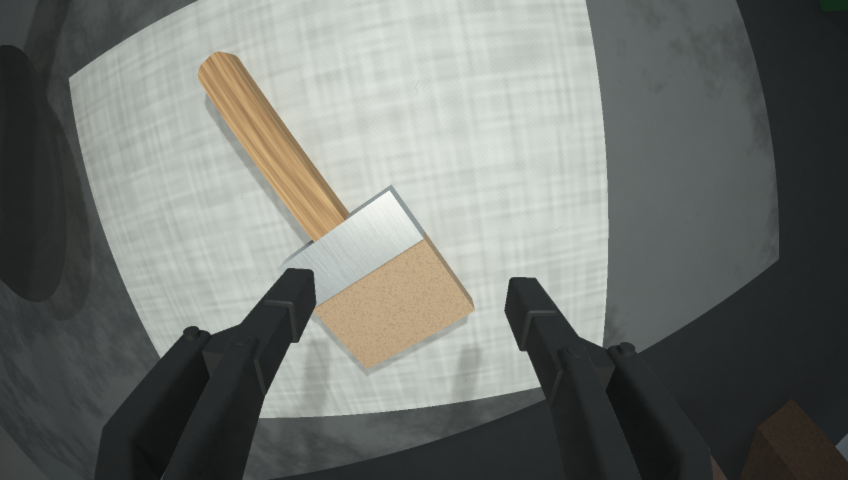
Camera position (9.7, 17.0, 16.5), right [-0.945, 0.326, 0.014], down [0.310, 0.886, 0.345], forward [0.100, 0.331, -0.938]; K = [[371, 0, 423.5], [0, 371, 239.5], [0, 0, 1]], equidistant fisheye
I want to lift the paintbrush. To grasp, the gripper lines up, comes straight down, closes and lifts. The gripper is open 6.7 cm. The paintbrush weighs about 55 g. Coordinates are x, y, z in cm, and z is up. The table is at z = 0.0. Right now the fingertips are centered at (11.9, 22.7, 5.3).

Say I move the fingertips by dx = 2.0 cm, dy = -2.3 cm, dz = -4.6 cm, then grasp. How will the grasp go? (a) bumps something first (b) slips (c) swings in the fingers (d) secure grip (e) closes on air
d
